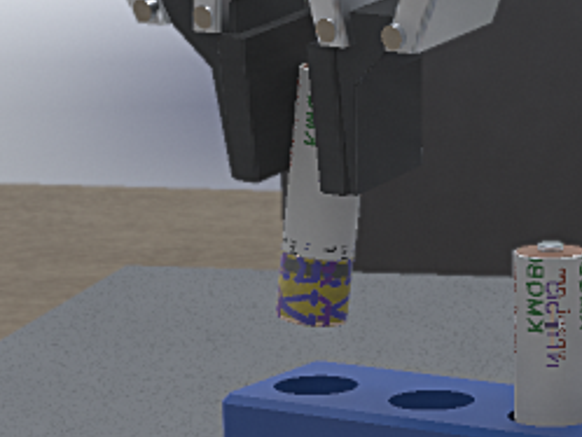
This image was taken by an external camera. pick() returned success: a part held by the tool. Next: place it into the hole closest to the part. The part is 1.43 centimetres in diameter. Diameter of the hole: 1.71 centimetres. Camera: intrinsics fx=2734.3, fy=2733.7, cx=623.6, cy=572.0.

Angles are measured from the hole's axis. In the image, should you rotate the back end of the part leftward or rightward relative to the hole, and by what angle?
Leftward, 8°
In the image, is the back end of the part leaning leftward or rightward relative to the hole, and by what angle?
Rightward, 8°
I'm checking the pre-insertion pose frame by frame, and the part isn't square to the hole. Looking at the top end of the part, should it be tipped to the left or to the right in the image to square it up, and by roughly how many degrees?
To the left, about 8°
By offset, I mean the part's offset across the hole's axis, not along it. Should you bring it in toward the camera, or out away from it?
Out away from it
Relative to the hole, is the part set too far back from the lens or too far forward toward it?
Too far forward toward the lens, 4 mm.
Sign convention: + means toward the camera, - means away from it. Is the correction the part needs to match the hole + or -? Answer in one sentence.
The correction is -.
